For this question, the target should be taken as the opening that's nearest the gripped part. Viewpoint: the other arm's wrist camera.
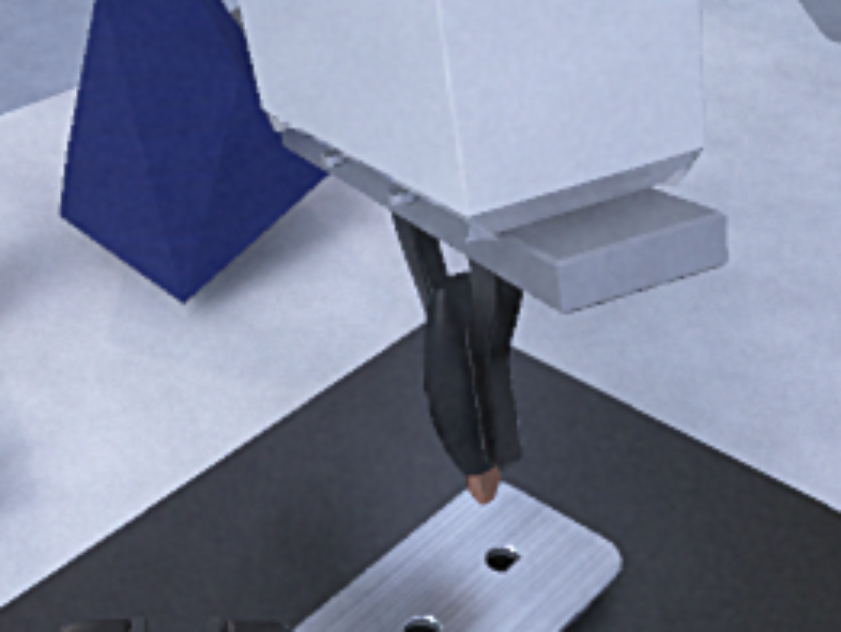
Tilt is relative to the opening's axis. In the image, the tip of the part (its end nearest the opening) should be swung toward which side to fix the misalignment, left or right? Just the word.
left
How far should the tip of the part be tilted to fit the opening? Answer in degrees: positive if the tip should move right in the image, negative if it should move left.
-16°
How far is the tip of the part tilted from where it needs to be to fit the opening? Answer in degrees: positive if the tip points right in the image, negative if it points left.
+16°
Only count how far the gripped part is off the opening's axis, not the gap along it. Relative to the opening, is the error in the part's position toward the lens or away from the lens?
Away from the lens
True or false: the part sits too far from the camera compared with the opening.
True
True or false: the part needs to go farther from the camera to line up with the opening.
False
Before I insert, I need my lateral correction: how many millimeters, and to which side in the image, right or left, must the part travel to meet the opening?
4.8 mm, right
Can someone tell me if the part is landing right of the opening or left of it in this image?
It's landing left of it.
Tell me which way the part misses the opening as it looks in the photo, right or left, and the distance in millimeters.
Left, 4.8 millimeters
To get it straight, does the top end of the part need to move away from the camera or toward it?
Toward
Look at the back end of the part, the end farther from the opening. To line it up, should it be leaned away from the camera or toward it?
Toward it
